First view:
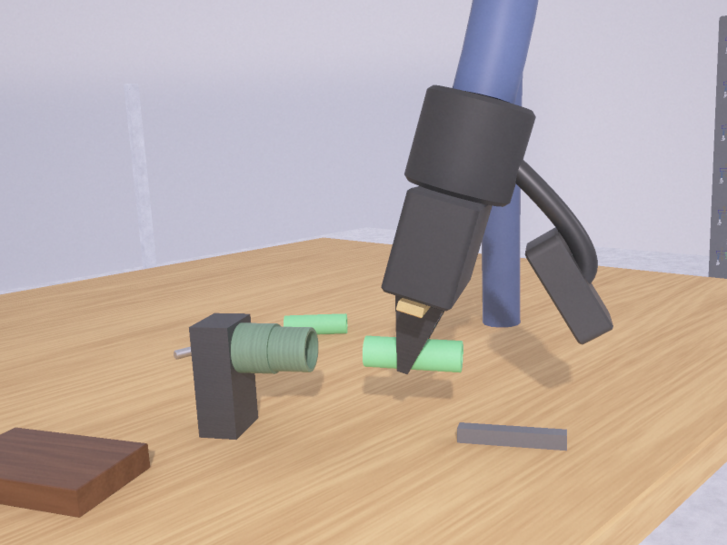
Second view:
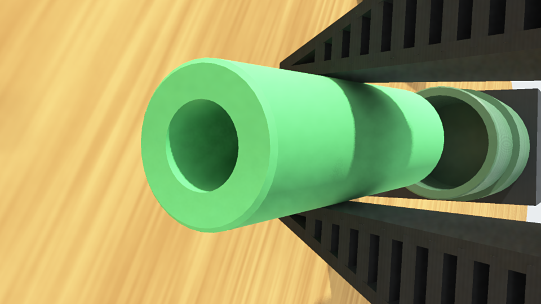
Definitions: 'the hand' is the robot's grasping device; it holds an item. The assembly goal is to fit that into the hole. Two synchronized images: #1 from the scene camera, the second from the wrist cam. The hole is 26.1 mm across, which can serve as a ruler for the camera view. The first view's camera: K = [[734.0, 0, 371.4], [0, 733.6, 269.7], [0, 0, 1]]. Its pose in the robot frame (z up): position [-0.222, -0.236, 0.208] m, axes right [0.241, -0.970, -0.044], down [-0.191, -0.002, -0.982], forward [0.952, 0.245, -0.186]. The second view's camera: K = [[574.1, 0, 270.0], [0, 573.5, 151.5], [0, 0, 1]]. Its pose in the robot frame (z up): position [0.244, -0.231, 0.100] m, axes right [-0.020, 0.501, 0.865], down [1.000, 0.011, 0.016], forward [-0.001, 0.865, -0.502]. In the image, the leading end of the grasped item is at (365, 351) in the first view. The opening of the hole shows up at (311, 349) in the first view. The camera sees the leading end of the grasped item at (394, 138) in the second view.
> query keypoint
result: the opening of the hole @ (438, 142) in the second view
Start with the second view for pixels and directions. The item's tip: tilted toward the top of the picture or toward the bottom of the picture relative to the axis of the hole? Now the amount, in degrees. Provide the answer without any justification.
up, 2.5°
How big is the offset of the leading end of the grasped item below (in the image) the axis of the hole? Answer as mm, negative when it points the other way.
0.0
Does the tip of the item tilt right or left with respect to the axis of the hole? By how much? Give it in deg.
right, 2.5°
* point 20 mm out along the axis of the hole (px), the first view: (339, 350)
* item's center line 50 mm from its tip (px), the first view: (439, 355)
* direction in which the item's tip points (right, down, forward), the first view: [-0.98, -0.04, 0.19]
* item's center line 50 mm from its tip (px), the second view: (269, 143)
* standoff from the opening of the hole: 38.6 mm
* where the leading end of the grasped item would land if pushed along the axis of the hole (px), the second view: (439, 142)
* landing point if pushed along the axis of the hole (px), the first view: (311, 349)
